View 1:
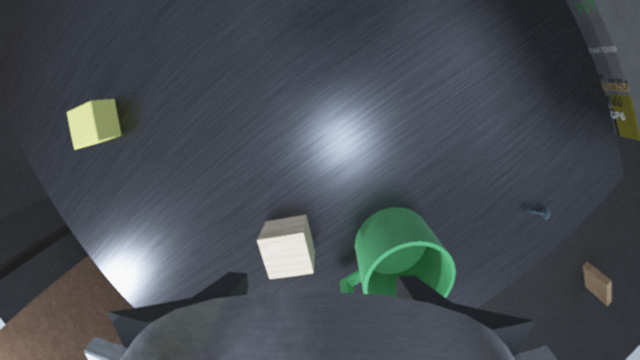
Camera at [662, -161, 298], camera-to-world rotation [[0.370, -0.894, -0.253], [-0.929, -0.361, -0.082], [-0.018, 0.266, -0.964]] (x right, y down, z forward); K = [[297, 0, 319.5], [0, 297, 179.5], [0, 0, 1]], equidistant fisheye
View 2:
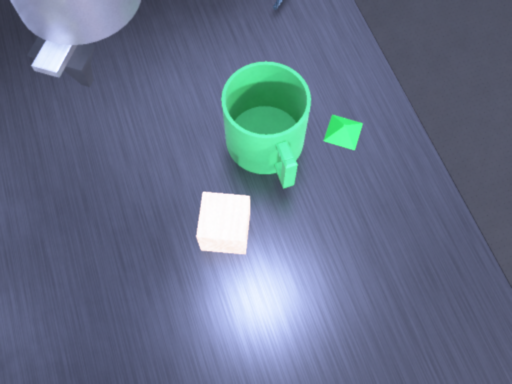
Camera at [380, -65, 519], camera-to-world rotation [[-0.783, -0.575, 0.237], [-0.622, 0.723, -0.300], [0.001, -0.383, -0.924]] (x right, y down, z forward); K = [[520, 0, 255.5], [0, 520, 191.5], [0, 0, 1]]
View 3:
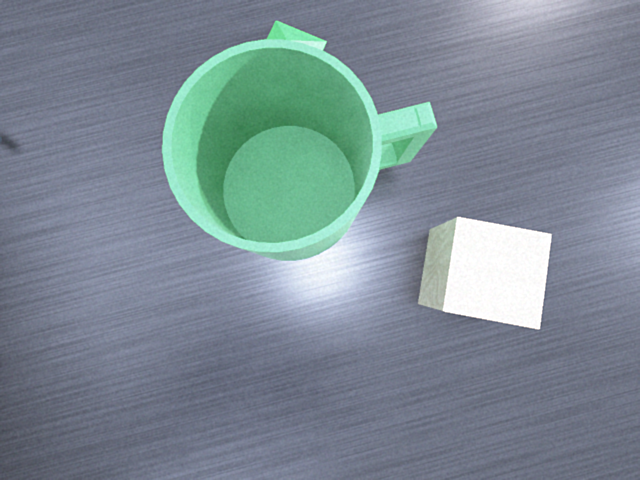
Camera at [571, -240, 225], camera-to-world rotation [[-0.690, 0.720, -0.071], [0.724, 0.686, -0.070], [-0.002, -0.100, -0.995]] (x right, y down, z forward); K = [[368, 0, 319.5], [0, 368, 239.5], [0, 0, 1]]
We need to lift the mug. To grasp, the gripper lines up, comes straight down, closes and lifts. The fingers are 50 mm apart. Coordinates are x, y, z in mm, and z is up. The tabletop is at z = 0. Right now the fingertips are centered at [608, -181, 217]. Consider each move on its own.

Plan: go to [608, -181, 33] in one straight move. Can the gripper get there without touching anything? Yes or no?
Yes

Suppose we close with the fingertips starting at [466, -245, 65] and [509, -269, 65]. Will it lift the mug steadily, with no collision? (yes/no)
no

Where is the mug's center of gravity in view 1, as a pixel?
[394, 260]

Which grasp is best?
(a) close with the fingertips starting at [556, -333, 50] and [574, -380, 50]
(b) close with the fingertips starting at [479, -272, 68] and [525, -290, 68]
(b)

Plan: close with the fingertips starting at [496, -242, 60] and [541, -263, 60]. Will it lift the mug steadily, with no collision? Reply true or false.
true

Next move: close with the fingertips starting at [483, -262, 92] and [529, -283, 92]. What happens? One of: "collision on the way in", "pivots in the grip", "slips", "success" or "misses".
misses
